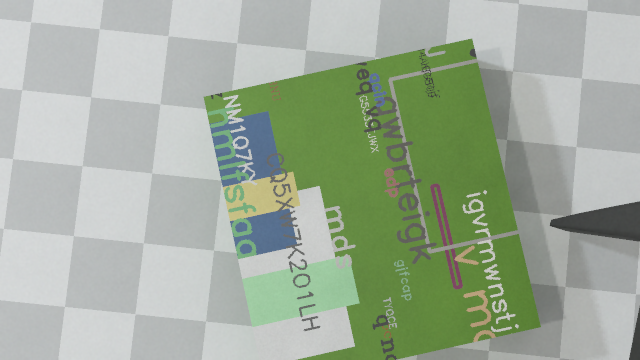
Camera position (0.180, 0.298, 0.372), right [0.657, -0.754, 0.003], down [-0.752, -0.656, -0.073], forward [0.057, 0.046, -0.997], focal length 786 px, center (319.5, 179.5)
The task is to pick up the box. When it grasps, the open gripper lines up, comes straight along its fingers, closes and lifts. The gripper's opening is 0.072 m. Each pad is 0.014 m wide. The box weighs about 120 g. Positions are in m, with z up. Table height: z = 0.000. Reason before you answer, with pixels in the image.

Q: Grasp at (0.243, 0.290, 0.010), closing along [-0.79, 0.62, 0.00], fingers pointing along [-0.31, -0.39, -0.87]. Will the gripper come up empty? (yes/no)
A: Open fingertips: (342, 161) and (494, 132)
Their height above the table: 0.010 m
Way in: a finger hits the box at (332, 117).
Answer: yes
